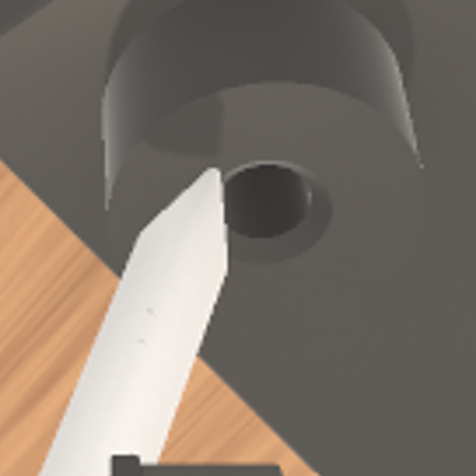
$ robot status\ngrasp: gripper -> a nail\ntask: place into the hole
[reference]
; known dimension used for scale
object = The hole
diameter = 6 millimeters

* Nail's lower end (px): (213, 173)
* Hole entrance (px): (265, 213)
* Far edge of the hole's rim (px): (269, 249)
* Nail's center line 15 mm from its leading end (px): (153, 328)
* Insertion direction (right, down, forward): [0.01, -0.68, 0.73]
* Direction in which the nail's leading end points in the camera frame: [0.30, -0.66, 0.69]
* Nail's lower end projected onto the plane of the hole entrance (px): (212, 159)
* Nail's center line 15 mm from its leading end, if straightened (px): (231, 335)

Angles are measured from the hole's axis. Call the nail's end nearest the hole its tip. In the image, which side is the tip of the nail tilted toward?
Right

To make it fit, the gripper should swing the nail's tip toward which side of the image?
Left

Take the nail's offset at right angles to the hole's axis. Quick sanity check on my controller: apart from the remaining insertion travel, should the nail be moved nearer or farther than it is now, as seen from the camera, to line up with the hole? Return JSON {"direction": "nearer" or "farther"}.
{"direction": "farther"}

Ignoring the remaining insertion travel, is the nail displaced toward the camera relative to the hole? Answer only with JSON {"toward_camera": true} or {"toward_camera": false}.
{"toward_camera": true}
